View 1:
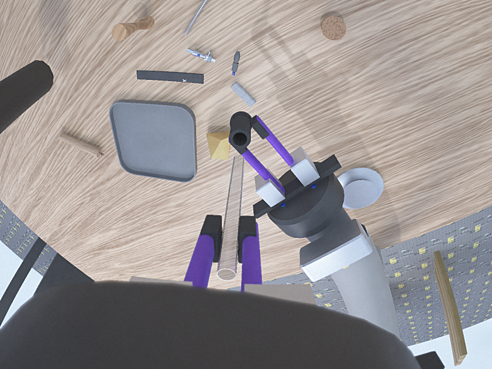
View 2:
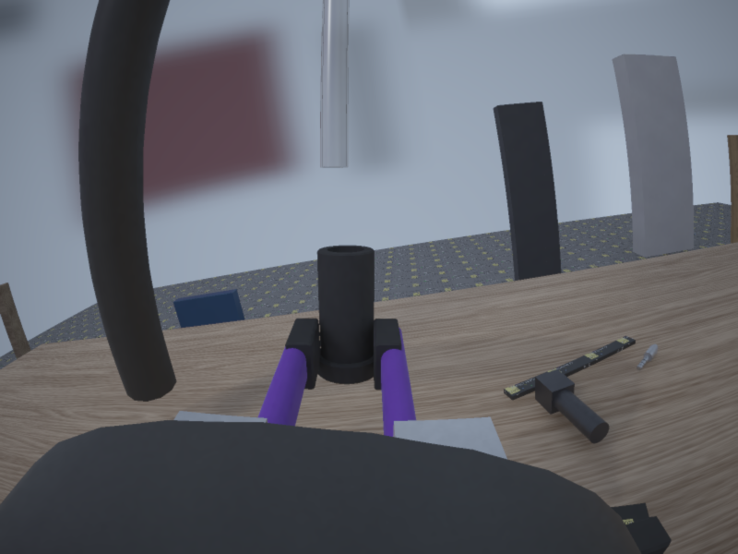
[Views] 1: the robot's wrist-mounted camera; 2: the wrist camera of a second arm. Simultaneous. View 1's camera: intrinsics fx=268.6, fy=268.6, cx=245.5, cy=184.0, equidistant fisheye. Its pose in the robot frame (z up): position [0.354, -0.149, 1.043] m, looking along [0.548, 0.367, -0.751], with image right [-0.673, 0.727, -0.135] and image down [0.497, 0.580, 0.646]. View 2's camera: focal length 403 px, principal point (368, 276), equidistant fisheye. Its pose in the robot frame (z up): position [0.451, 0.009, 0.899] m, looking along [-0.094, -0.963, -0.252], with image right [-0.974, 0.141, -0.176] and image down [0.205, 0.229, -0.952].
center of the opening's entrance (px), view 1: (239, 139)

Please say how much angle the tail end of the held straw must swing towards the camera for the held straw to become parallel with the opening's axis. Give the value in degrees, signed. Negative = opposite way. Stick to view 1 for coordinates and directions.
-1.0

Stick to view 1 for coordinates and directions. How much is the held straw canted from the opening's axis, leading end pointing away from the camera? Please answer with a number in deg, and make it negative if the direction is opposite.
1.0
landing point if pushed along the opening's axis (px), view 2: (335, 251)

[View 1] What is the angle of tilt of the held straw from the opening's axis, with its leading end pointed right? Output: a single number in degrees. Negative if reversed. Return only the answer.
0.9

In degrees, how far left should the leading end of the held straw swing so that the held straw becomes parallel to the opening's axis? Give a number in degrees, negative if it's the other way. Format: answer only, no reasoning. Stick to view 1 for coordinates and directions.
0.9
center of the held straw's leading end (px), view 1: (238, 159)

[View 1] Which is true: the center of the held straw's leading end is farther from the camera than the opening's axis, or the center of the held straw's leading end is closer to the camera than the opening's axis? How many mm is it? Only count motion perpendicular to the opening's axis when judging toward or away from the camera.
farther, 4.4 mm

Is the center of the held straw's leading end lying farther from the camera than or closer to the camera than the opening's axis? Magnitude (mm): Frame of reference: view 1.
farther, 4.4 mm
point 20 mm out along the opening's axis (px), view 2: (345, 177)
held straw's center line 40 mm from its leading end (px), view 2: (335, 26)
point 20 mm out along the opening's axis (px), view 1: (238, 151)
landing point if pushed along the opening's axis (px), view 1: (240, 144)
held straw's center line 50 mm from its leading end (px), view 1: (233, 205)
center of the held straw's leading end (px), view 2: (334, 167)
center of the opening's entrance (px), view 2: (345, 249)

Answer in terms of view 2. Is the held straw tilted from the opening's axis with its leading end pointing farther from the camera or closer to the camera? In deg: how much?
closer, 1.4°
